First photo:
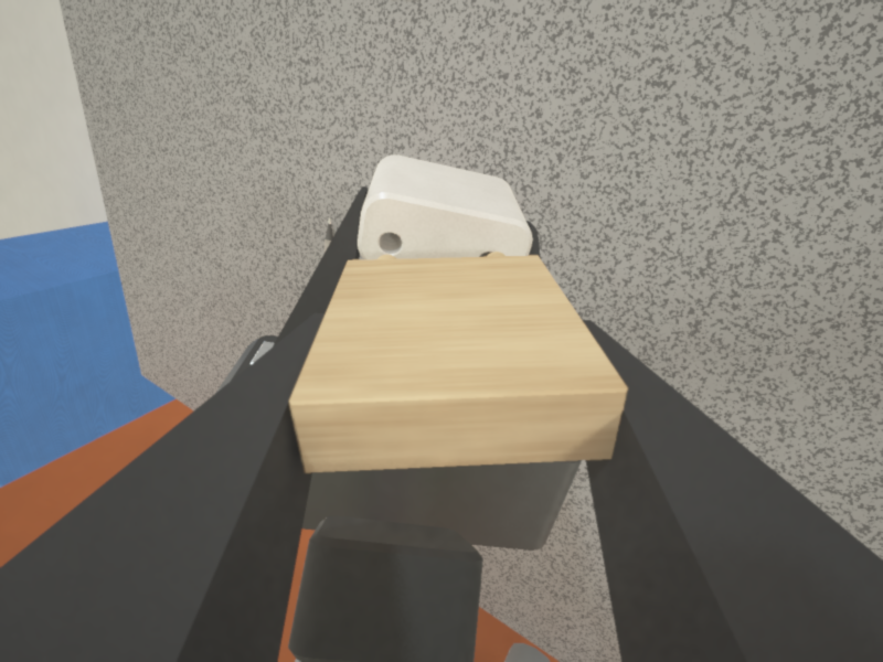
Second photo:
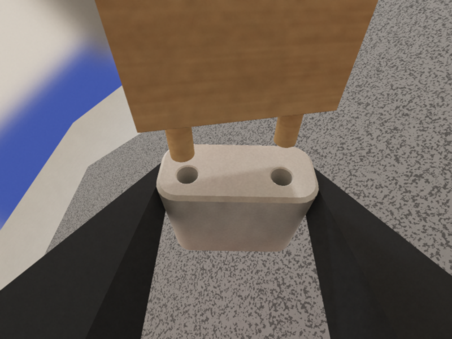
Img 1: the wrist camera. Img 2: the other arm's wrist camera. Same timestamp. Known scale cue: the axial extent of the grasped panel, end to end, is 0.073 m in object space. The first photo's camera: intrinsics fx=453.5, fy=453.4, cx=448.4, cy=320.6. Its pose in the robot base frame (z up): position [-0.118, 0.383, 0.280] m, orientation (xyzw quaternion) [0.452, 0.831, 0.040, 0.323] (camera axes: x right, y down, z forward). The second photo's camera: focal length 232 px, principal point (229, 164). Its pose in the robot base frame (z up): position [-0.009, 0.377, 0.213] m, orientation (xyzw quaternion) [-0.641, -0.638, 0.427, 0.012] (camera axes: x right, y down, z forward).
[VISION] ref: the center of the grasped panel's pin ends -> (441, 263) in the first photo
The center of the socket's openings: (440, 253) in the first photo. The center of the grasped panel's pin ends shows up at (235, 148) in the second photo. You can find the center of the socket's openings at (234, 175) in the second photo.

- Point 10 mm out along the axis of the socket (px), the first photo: (440, 267)
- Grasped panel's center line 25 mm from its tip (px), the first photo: (445, 299)
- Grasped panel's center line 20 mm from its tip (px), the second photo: (238, 85)
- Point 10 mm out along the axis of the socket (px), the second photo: (235, 155)
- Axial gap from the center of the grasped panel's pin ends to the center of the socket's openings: 10.9 mm
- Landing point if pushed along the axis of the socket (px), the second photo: (234, 170)
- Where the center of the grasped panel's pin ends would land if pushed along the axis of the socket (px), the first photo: (441, 247)
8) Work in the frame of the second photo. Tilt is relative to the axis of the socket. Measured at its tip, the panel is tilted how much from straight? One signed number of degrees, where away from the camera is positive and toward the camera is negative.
-6°
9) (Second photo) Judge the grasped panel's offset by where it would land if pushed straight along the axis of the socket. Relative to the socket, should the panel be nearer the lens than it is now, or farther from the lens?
Nearer
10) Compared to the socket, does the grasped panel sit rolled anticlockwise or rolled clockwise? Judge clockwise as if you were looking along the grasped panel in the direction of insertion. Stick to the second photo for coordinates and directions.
Anticlockwise
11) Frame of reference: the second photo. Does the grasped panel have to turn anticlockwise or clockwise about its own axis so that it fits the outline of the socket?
Clockwise
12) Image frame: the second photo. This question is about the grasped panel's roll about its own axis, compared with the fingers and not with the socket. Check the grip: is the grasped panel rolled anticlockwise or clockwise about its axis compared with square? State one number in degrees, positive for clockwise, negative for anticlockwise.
-2
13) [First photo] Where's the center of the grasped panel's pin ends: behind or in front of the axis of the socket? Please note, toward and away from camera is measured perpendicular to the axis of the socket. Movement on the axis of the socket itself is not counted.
In front
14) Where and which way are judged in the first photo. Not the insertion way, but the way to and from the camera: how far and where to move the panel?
1.9 mm farther from the camera
